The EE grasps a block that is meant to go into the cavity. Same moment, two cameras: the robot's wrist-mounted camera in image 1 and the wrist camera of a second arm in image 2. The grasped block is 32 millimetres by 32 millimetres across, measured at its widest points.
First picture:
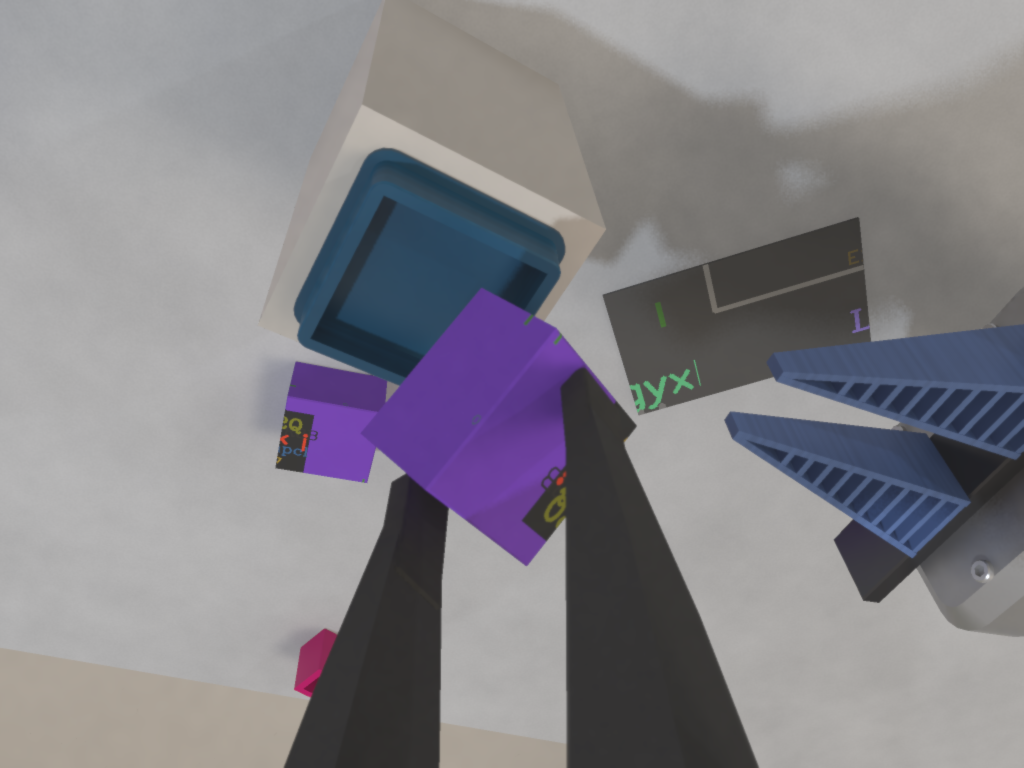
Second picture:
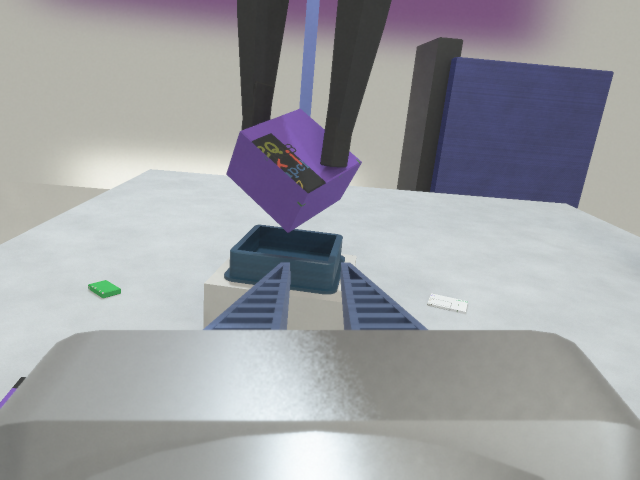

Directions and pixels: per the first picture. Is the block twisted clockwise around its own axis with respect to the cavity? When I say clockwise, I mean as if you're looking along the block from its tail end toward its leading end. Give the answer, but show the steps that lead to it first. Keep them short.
Across its leading end, its midline runs from (414, 472) to (523, 339)
Matched to the cavity, that would run from (440, 481) to (500, 325)
So it's rolled about 25° clockwise
So: Yes
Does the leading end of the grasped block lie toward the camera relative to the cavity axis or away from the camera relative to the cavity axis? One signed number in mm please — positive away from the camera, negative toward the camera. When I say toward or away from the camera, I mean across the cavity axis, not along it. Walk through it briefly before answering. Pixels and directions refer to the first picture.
The first picture: leading end at (469, 405), cavity at (427, 306)
The second picture: leading end at (285, 188), cavity at (290, 242)
Let g be the gap along the axis, d the offset away from the first picture's camera, and s the offset to the right in the first picture
s ≈ 7.9 mm
In the first picture it looks 17.5 mm out along the axis: 0.51 g + 0.86 d - 0.04 s = 17.5
In the second picture it looks 20.1 mm out along the axis: 0.95 g - 0.09 d - 0.29 s = 20.1
Solving: g = 24.2 mm, d = 6.4 mm
So: 6.4
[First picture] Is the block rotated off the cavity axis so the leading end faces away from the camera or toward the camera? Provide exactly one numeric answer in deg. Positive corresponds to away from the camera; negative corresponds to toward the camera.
8
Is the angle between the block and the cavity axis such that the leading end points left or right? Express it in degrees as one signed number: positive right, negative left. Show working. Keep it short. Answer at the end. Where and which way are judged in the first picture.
Leading end at (469, 405)
20 mm back along its center line: (538, 453)
If it were straight, that would be at (472, 478)
The difference has a component of 67.0 px right
At about 6.05 px/mm, that's 67.0 / 6.05 = 11.1 mm
Its tail end leans asin(11.1 / 20) = 34° that way, so its leading end points left
So: -34
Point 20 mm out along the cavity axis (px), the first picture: (425, 363)
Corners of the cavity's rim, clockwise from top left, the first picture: (383, 195), (547, 274), (464, 401), (310, 338)
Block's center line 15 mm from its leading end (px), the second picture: (298, 158)
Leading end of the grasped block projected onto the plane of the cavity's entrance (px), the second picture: (281, 248)
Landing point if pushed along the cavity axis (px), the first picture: (467, 333)
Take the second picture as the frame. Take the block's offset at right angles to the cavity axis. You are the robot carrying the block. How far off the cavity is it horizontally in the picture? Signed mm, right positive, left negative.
-3.6 mm
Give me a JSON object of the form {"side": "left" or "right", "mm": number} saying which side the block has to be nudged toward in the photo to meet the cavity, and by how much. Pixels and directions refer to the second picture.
{"side": "right", "mm": 3.6}
